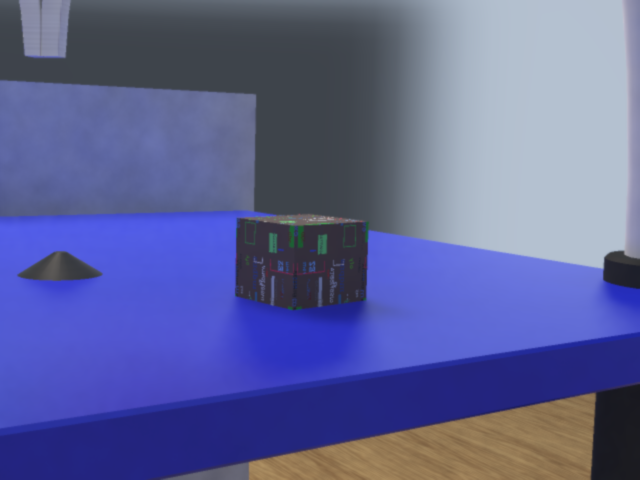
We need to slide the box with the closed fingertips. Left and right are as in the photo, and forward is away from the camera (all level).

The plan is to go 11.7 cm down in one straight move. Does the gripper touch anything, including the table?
No
